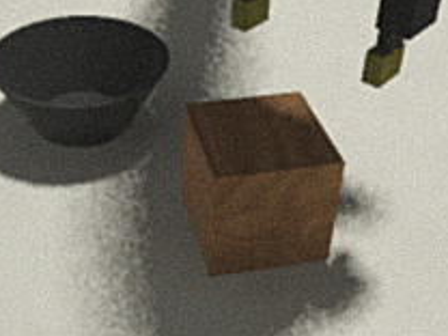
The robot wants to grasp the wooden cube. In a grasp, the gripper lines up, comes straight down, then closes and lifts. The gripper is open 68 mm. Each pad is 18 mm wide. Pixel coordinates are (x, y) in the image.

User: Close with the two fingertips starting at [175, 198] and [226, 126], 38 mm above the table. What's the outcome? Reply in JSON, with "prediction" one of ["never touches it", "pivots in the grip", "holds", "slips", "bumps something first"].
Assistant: {"prediction": "slips"}
